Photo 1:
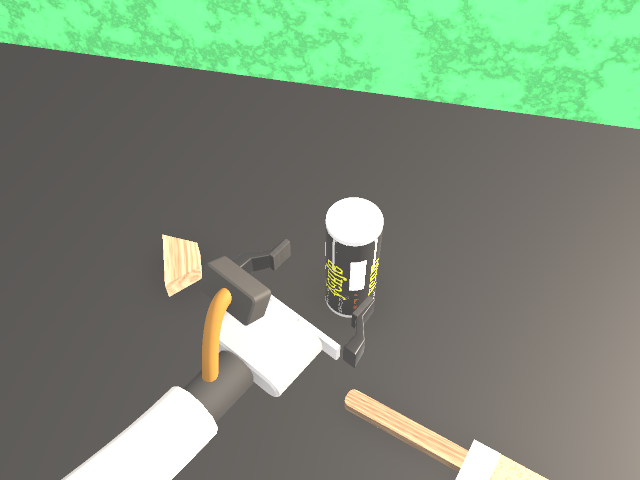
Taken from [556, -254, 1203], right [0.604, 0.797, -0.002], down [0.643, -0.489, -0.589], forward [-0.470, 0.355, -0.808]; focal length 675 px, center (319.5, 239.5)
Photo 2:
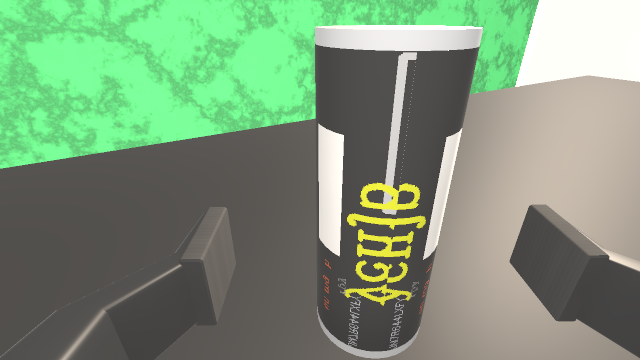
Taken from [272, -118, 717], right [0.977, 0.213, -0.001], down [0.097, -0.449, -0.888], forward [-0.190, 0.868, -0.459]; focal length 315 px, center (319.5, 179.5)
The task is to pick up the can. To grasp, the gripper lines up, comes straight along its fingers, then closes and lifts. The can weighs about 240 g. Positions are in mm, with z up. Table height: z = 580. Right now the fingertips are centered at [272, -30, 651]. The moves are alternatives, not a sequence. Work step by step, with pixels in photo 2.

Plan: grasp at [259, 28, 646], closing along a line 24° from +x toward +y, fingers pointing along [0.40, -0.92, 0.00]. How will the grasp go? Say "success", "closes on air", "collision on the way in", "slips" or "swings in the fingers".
Open fingertips: [259, 180] and [441, 164]
Their height above the table: 66 mm
Way in: clear.
Between the pads: nothing. They close 4 mm short of it.
Answer: closes on air

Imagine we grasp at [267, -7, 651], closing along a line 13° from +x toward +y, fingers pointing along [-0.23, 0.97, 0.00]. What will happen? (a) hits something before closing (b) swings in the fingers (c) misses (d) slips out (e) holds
Open fingertips: [246, 200] and [484, 198]
Their height above the table: 71 mm
Way in: clear.
The fingers overlap it by 21 mm from their tips.
Width at the pads: 50 mm
Once gripped, the pads press on it about 15° from head-on.
Weight: about 240 g
Center of mass: [378, 200]
The pads can hold that.
Answer: e

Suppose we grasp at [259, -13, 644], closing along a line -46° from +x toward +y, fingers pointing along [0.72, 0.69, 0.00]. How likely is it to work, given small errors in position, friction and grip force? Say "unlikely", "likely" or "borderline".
Open fingertips: [290, 174] and [442, 300]
Their height above the table: 64 mm
Way in: clear.
The fingers overlap it by 9 mm from their tips.
They meet a corner or a slope.
That's too steep for friction to hold.
Answer: unlikely

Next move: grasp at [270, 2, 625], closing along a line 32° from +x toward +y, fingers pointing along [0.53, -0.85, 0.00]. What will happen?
Open fingertips: [268, 263] and [454, 218]
Their height above the table: 45 mm
Way in: clear.
The fingers overlap it by 24 mm from their tips.
Width at the pads: 51 mm
Once gripped, the pads press on it about 5° from head-on.
Weight: about 240 g
Center of mass: [378, 200]
The pads can hold that.
Answer: It's held firmly, and lifts cleanly.

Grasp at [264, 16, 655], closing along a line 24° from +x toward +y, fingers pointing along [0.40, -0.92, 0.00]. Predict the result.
Open fingertips: [258, 174] and [458, 157]
Their height above the table: 75 mm
Way in: clear.
The fingers overlap it by 9 mm from their tips.
They meet a corner or a slope.
That's too steep for friction to hold.
Answer: It slips out as the fingers close.

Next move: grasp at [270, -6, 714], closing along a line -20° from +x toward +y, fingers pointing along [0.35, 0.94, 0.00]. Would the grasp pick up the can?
Open fingertips: [269, 25] and [577, 30]
Their height above the table: 134 mm
Way in: clear.
The fingers overlap it by 20 mm from their tips.
Width at the pads: 50 mm
Once gripped, the pads press on it about 20° from head-on.
Weight: about 240 g
Center of mass: [378, 200]
The pads can hold that.
Answer: Yes.
